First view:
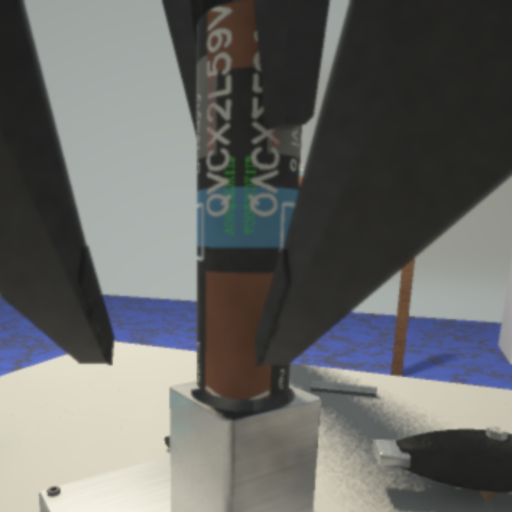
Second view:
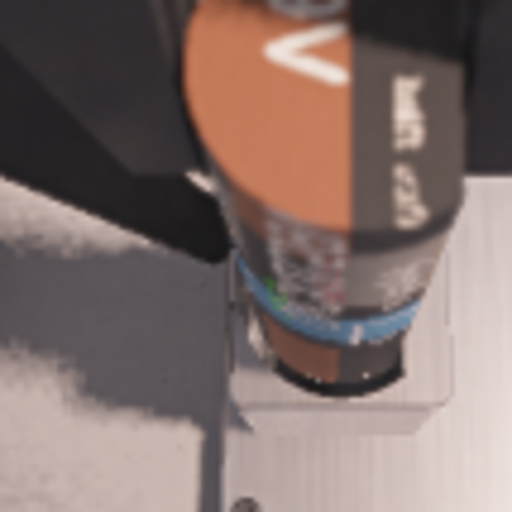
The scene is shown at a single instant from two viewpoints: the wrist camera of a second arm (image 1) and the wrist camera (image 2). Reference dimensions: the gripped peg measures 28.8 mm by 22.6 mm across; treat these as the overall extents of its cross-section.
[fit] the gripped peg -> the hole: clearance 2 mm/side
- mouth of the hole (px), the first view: [242, 392]
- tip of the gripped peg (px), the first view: [242, 383]
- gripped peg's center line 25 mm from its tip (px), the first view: [244, 303]
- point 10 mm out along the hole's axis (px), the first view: [243, 361]
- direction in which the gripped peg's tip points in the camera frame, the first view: [0.00, 0.97, 0.23]
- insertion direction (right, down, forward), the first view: [0.00, 0.97, 0.23]
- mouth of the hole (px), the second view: [342, 296]
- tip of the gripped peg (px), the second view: [341, 292]
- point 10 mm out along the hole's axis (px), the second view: [343, 284]
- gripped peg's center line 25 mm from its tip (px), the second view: [344, 258]
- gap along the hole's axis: 0.29 cm
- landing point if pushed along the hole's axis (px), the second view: [341, 296]
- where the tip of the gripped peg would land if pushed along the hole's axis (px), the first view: [242, 392]
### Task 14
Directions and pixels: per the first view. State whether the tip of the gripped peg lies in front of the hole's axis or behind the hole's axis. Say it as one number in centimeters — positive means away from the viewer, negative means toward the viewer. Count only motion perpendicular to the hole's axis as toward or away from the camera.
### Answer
-0.02
